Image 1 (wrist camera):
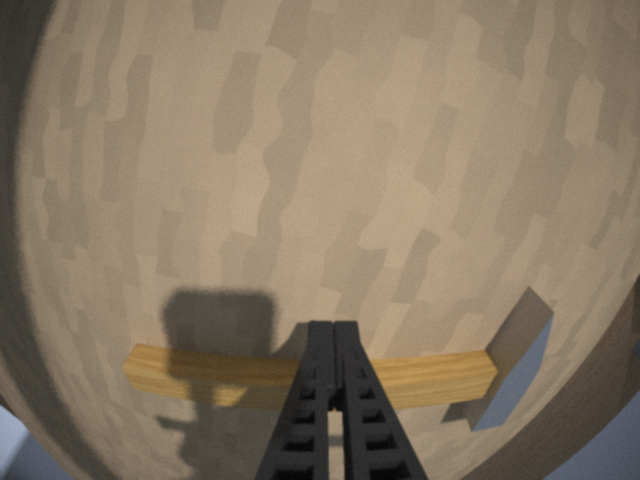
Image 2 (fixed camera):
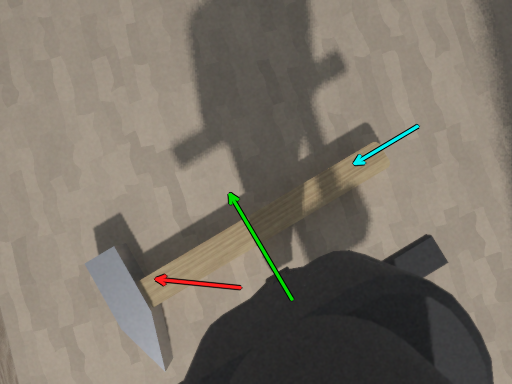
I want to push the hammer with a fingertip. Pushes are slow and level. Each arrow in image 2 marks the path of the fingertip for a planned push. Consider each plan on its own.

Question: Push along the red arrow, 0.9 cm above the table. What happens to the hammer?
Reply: It slides, and turns counterclockwise by about 25° (seen from above).

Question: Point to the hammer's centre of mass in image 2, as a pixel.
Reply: (148, 287)

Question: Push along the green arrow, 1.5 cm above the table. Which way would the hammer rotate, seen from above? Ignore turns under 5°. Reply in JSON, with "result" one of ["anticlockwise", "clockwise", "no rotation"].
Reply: {"result": "anticlockwise"}
